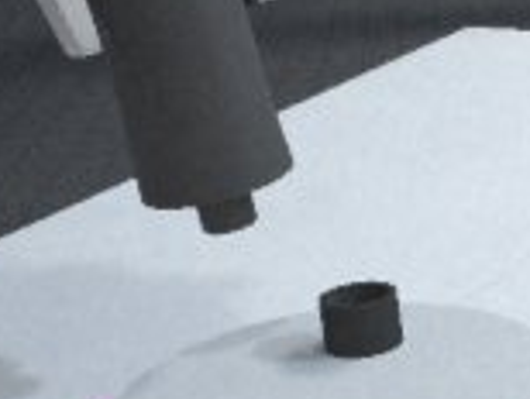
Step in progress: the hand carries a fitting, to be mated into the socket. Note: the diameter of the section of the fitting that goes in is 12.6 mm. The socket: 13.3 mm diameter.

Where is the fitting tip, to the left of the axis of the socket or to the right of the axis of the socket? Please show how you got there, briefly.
Tip at x=230, y=224, socket at x=357, y=294
Gap along the axis ≈ 13.8 mm
Pushed straight in, it lands at x=240, y=283
Its miss has a component of 113.5 px to the left
Scale that way ≈ 4.59 px/mm
Offset = 113.5 / 4.59 = 24.7 mm
=> left
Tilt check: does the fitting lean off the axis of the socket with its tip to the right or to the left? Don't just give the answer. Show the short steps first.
Tip at x=230, y=224
30 mm back along its center line: x=193, y=94
If it were straight, that would be at x=207, y=90
The difference has a component of 14.4 px to the left
At about 4.75 px/mm, that's 14.4 / 4.75 = 3.0 mm
Its rear end leans asin(3.0 / 30) = 6° that way, so its tip points to the right
=> right
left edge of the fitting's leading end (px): x=204, y=231
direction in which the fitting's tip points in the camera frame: [0.19, 0.90, 0.40]
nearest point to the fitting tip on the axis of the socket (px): x=348, y=232
